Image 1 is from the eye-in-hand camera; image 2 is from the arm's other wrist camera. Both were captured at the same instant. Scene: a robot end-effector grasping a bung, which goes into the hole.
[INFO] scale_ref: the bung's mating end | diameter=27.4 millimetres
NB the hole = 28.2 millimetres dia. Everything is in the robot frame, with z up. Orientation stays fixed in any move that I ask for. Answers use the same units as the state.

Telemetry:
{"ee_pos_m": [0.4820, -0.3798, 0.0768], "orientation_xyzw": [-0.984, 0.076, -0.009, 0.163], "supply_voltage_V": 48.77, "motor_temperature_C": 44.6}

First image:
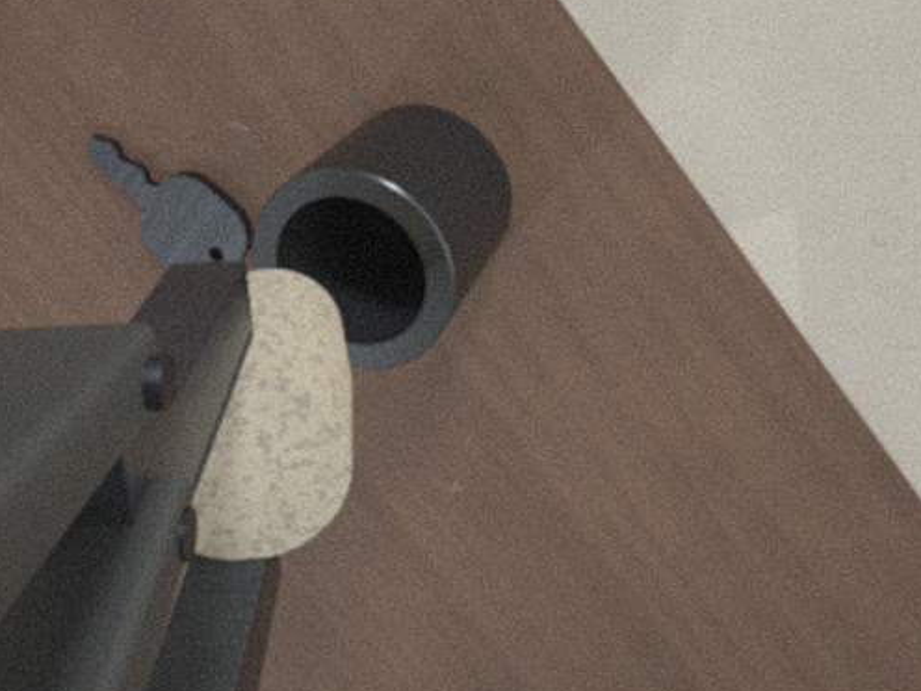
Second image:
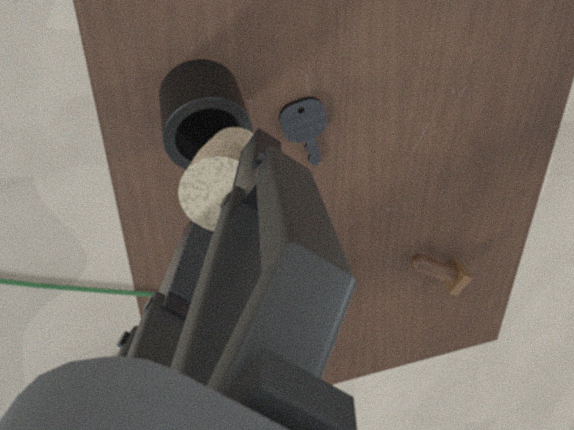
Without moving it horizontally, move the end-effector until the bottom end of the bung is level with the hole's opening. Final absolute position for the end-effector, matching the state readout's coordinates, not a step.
[0.4820, -0.3798, 0.0636]
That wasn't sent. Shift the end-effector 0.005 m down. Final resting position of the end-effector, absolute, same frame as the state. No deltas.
[0.4820, -0.3798, 0.0718]
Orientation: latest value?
[-0.984, 0.076, -0.009, 0.163]
